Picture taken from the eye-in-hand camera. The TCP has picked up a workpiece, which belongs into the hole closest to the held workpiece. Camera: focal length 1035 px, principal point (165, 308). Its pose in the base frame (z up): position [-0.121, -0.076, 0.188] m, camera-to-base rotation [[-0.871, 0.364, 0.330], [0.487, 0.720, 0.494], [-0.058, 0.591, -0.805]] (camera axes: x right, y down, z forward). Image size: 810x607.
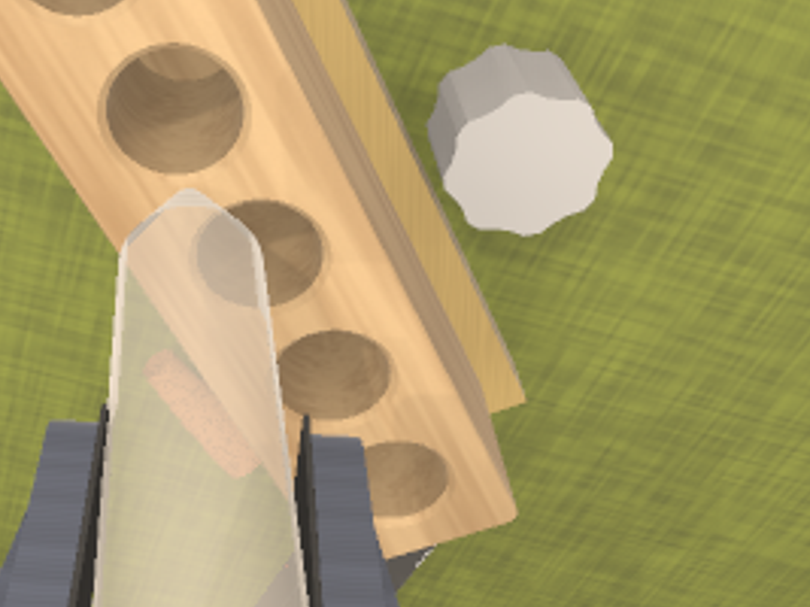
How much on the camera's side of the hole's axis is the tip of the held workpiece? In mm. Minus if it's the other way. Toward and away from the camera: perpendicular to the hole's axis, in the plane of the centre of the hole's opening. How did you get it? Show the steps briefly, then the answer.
Leading end at (188, 202), hole at (174, 117)
Gap along the axis ≈ 9.1 mm
Pushed straight in, it lands at (191, 171)
Its miss has a component of 52.3 px further from the camera
Scale that way ≈ 6.12 px/mm
Offset = 52.3 / 6.12 = 8.5 mm
=> -8.5
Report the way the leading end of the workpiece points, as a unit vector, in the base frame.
[0.05, -0.02, -1.00]
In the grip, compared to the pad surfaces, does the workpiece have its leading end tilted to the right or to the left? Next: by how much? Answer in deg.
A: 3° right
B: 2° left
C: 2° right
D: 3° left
D
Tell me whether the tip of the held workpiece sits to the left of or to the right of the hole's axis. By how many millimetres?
3.3 mm right
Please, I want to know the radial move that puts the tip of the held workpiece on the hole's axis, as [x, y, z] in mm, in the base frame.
[-2.0, -8.9, 0.0]
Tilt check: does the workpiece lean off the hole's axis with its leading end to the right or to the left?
left
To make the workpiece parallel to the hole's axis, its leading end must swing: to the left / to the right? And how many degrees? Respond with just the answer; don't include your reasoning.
3° right
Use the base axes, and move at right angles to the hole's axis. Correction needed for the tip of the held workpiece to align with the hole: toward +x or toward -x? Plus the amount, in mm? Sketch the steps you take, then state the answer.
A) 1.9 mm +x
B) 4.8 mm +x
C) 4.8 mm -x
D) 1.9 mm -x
Move to the right ≈ -3.3 mm, along [-0.83, 0.55, 0.00]
Move further from the camera ≈ -8.5 mm, along [0.55, 0.83, 0.00]
x: -3.3 × -0.83 + -8.5 × 0.55 = -1.9 mm
=> D
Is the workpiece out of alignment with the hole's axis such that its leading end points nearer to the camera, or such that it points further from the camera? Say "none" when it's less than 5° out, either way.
none
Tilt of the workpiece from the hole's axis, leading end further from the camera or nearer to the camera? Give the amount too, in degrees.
1° further
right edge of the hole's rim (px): (243, 124)
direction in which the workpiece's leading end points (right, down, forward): [0.00, -0.59, 0.81]
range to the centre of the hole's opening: 15.2 cm
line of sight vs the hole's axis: 26°
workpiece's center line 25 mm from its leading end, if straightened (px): (180, 306)
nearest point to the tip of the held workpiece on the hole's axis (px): (170, 146)
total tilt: 3°
